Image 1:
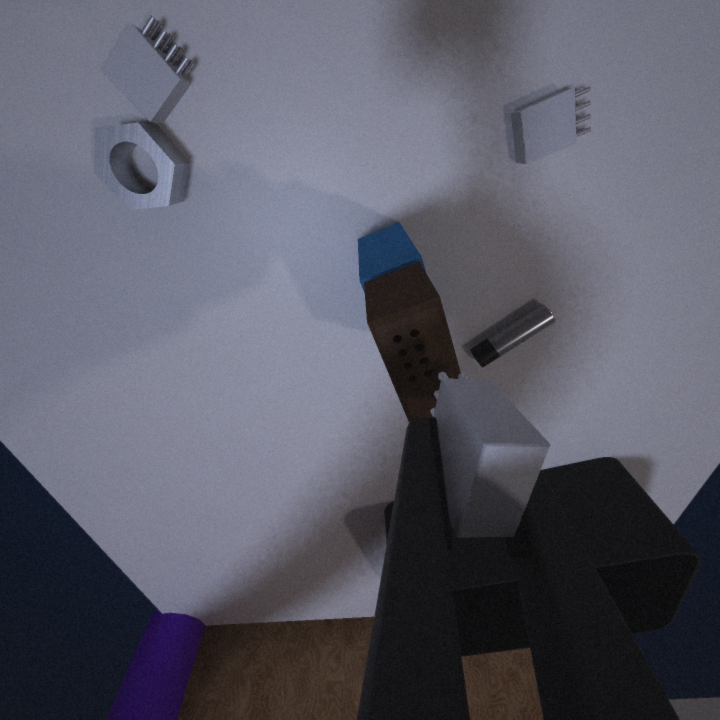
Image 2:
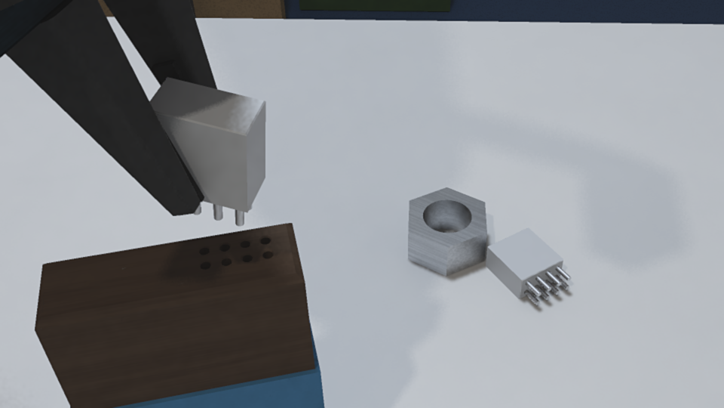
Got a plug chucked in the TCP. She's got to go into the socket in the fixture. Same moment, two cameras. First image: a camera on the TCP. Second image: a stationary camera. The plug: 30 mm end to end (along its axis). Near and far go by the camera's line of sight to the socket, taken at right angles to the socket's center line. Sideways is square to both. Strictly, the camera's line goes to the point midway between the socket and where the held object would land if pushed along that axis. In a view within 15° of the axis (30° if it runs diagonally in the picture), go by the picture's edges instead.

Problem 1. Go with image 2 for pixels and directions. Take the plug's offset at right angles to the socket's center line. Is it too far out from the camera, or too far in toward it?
Too far in toward the camera, 4.3 mm.

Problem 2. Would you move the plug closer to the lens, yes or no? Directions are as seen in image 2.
No

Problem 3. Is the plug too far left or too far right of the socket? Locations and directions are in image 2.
left

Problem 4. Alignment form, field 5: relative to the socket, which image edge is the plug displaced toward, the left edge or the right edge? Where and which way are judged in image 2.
Left edge

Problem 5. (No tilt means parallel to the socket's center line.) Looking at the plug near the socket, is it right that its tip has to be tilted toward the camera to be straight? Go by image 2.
Yes

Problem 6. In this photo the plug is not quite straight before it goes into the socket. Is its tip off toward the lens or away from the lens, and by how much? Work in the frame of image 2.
Away from the lens, 7°

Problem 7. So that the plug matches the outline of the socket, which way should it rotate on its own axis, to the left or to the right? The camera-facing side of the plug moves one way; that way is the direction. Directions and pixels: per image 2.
Right

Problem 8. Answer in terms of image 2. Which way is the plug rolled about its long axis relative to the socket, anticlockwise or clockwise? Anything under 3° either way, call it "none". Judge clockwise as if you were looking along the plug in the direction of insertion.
Clockwise

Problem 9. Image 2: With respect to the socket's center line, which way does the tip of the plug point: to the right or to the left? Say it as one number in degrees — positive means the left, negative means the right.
6

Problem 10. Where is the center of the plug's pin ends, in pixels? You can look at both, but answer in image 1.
(446, 402)

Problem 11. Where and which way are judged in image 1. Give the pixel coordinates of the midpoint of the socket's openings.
(413, 357)

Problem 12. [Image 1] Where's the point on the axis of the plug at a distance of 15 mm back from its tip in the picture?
(468, 440)

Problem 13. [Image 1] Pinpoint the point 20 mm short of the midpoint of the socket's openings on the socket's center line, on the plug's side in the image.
(425, 399)

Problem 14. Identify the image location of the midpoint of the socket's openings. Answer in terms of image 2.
(235, 252)

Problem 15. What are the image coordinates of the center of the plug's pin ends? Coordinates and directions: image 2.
(211, 206)

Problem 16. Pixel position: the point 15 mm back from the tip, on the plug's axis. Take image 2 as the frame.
(208, 158)

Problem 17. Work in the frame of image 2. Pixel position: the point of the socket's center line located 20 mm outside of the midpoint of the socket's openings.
(223, 190)

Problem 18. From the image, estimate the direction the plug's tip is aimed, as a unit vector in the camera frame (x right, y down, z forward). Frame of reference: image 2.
[-0.09, 0.68, 0.72]

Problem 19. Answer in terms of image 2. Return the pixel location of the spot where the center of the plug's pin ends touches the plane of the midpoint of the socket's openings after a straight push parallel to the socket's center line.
(224, 267)

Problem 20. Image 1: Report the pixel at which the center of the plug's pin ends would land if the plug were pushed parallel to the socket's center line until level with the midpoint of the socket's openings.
(430, 360)
